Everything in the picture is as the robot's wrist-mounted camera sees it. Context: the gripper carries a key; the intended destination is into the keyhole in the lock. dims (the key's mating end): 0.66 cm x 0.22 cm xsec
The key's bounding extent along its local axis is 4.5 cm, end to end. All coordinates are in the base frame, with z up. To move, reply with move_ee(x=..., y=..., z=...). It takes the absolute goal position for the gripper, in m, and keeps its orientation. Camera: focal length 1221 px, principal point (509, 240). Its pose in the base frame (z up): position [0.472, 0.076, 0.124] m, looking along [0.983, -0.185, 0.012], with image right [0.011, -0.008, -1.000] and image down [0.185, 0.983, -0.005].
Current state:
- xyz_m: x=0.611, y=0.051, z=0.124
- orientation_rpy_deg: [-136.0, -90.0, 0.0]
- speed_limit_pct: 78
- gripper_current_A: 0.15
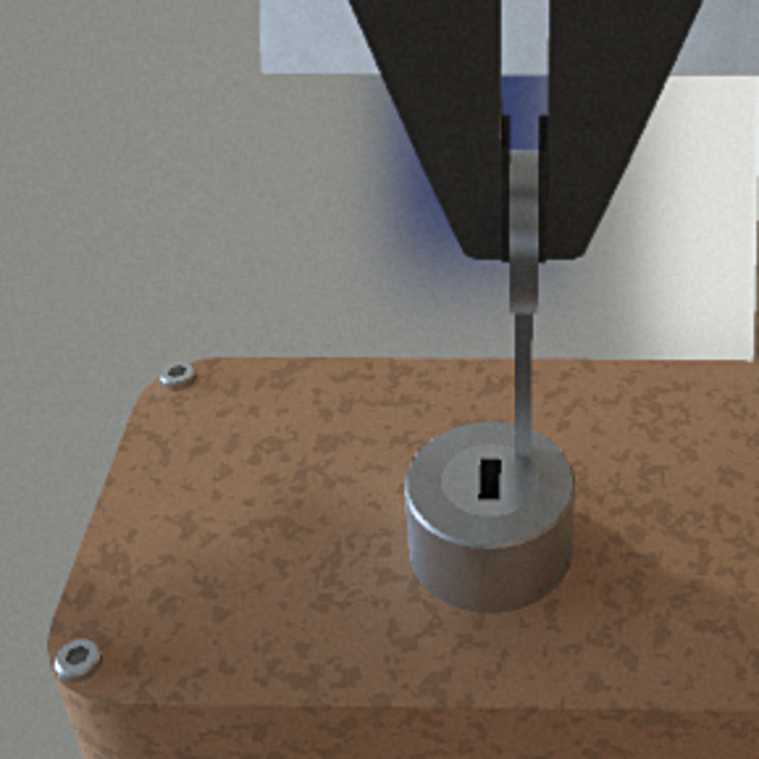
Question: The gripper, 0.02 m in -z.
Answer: move_ee(x=0.611, y=0.051, z=0.104)
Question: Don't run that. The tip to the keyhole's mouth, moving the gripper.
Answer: move_ee(x=0.608, y=0.055, z=0.128)
